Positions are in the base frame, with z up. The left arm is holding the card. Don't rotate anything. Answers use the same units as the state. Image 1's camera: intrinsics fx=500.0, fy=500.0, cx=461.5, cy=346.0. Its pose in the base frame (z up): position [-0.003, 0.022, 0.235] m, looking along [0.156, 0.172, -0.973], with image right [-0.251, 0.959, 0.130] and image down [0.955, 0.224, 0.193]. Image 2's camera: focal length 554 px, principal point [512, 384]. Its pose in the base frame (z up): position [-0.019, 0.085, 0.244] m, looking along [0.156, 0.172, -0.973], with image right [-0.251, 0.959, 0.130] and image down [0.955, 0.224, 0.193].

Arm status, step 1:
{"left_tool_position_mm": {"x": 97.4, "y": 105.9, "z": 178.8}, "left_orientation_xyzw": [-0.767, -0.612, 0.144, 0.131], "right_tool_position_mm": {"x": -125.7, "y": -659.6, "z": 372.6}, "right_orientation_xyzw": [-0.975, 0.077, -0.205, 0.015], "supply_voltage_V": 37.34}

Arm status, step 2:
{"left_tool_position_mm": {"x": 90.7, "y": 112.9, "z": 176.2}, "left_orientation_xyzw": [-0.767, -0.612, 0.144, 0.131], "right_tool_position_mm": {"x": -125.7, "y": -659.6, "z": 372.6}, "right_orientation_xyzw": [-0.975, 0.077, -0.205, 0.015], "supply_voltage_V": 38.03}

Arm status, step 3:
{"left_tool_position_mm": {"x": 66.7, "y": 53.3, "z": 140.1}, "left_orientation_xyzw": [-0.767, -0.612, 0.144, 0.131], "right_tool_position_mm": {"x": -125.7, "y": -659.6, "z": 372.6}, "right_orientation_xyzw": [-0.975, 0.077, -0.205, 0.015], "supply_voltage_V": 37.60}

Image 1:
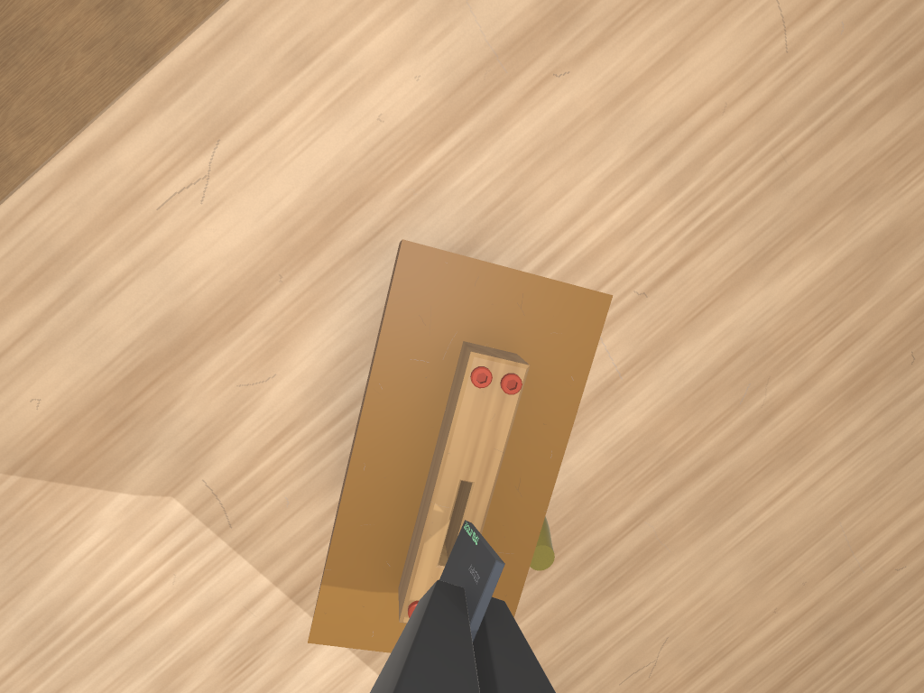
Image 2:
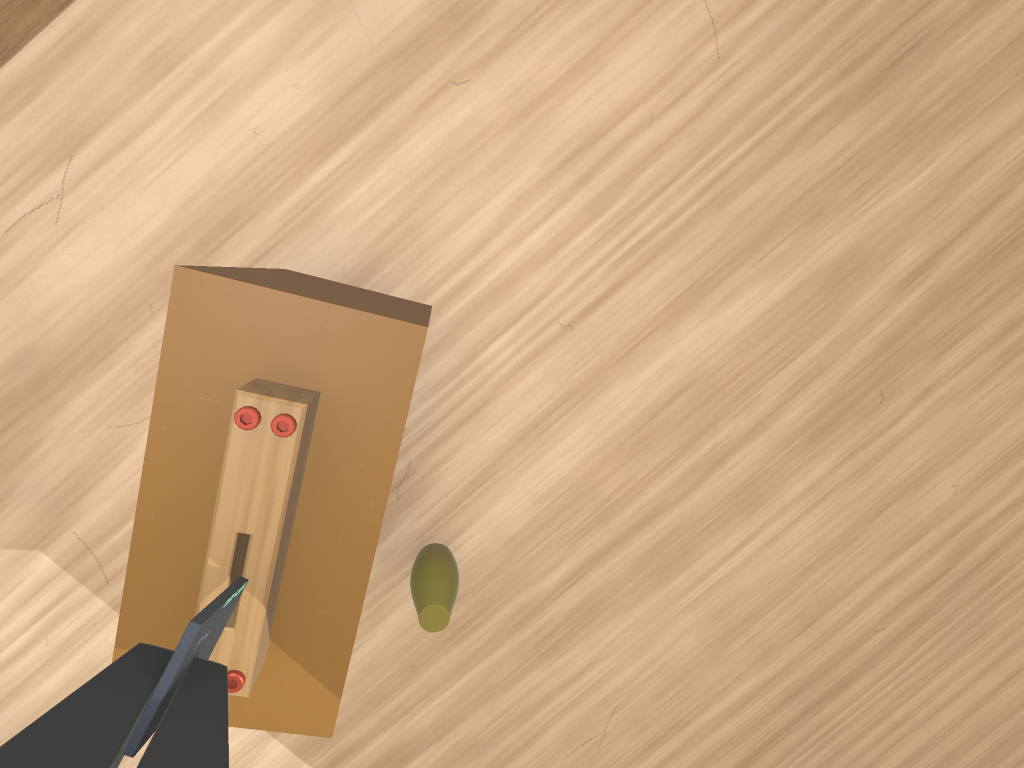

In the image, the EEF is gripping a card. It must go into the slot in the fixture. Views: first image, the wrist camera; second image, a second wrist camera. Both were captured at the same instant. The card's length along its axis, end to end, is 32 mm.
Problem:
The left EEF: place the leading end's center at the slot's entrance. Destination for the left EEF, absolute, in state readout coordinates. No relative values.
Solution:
{"x": 58.6, "y": 53.4, "z": 134.4}
